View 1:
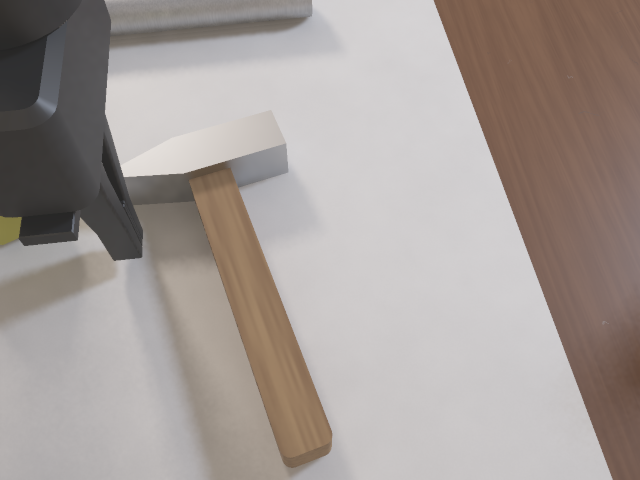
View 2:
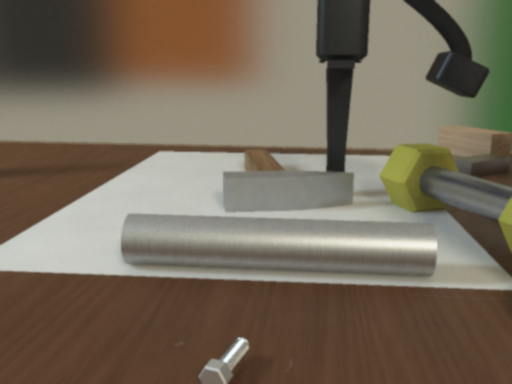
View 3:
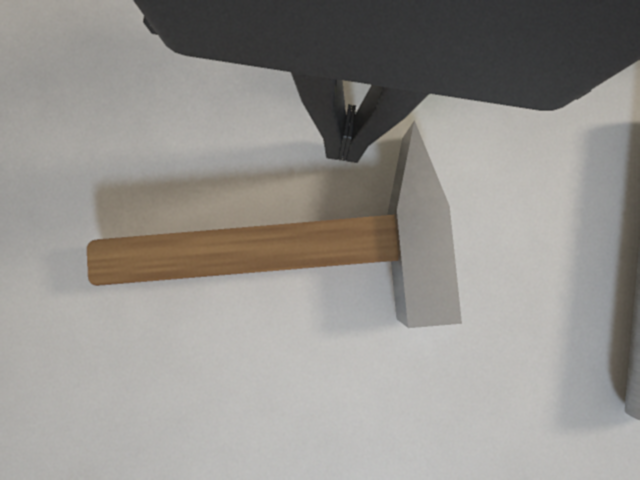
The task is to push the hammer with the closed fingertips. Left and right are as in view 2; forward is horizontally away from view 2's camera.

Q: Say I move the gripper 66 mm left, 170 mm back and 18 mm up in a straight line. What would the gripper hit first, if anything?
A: The hammer
